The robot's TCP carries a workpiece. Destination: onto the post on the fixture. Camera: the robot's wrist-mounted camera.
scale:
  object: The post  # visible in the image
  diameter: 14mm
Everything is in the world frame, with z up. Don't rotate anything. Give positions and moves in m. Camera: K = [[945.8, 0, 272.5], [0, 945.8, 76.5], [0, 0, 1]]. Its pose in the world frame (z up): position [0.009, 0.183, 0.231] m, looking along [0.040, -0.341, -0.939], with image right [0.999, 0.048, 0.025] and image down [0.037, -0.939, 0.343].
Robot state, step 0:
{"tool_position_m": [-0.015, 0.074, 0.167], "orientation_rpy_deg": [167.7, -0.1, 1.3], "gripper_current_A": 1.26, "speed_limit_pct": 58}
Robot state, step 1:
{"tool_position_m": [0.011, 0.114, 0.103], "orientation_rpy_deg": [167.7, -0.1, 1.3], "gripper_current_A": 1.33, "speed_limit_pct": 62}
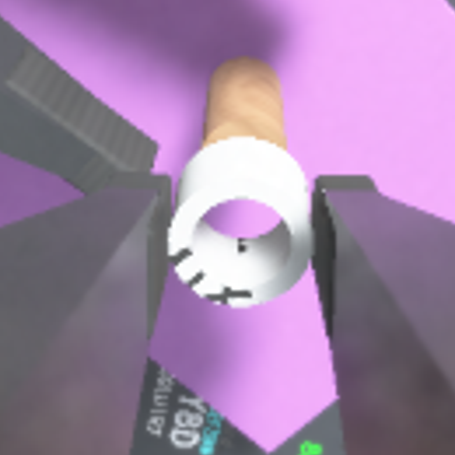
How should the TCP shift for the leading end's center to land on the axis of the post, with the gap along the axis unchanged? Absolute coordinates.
[0.011, 0.120, 0.103]
